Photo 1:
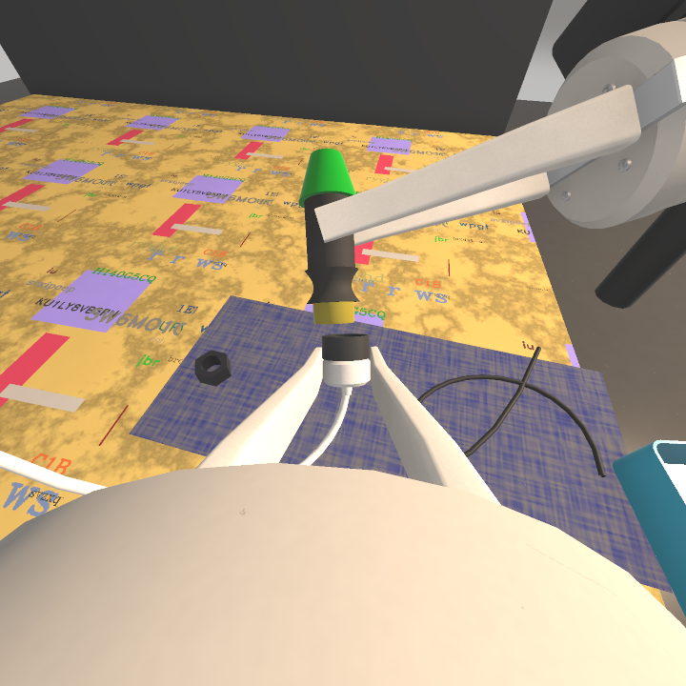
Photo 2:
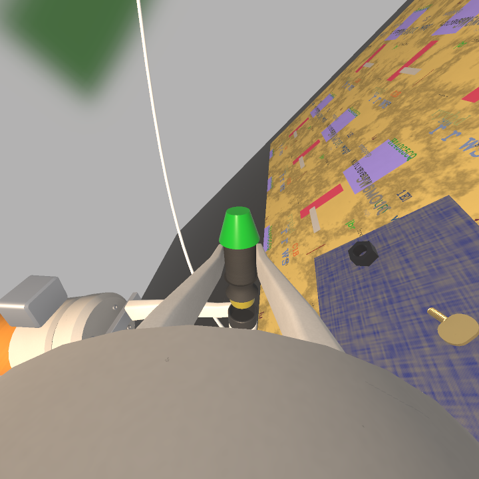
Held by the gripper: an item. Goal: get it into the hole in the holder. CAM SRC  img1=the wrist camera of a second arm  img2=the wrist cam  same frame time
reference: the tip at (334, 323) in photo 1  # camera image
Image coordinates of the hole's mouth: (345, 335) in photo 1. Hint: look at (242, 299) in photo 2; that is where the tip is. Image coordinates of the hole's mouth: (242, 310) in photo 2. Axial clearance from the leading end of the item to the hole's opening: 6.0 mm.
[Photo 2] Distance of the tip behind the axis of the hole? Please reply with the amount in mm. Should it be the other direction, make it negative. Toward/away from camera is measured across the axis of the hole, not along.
5.5

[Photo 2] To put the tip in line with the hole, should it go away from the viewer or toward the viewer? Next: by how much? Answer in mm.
toward, 5.5 mm

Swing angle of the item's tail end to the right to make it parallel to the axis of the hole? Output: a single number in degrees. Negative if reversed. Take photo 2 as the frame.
1

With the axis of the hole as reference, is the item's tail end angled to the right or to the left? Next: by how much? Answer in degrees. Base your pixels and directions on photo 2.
left, 1 degree

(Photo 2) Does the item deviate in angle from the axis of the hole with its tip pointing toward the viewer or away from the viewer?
toward

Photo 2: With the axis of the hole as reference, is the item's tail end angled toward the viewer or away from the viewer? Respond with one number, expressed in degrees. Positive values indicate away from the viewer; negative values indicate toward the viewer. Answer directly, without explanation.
2

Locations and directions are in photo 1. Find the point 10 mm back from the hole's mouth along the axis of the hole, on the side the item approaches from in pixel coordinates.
(345, 315)

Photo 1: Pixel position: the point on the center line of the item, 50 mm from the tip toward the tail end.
(329, 218)

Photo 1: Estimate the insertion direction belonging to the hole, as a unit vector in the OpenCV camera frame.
[0.02, 1.00, 0.10]

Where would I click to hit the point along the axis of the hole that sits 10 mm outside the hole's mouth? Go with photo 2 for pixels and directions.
(242, 301)

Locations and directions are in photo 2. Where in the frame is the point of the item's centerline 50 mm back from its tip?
(239, 247)

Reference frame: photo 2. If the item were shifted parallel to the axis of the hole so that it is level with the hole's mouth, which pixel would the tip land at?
(242, 305)

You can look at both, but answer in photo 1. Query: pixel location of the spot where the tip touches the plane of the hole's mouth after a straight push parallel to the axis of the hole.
(334, 335)

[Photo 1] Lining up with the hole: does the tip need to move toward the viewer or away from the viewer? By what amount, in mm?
toward, 0.1 mm
